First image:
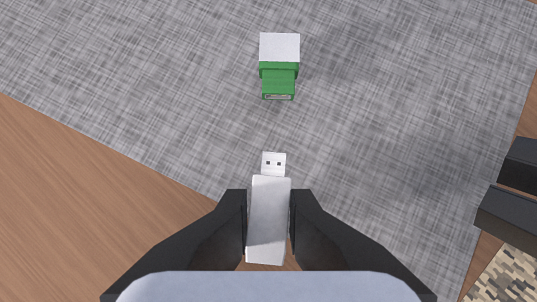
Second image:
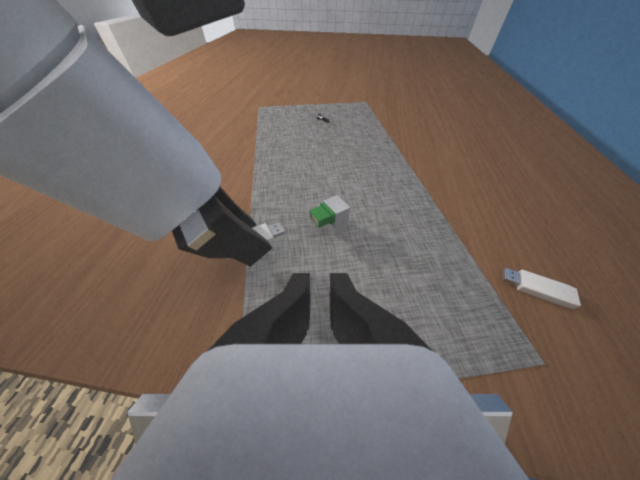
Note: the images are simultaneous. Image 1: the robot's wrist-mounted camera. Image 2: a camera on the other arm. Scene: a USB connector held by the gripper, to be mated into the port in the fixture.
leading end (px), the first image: [274, 152]
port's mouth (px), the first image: [277, 96]
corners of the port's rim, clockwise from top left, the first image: [266, 94], [290, 95], [289, 99], [266, 98]
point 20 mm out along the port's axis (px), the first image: [277, 133]
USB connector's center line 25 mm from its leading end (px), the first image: [269, 203]
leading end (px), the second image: [282, 227]
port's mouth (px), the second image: [314, 219]
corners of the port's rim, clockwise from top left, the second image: [310, 213], [317, 221], [317, 225], [310, 217]
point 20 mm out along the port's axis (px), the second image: [295, 227]
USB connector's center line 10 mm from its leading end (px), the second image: [272, 231]
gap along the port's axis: 31.2 mm
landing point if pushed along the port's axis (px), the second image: [313, 214]
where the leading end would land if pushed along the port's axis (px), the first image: [276, 93]
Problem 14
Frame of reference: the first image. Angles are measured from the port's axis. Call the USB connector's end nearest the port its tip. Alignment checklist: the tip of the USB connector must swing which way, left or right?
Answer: left
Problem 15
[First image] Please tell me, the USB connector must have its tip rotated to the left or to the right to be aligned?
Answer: To the left.
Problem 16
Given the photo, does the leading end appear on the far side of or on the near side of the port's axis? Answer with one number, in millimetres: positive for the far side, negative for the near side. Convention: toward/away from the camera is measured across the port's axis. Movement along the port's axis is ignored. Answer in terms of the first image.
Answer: -5.0
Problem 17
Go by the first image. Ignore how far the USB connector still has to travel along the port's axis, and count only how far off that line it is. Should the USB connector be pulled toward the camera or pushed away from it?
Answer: pushed
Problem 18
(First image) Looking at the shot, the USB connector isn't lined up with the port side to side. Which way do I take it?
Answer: Right
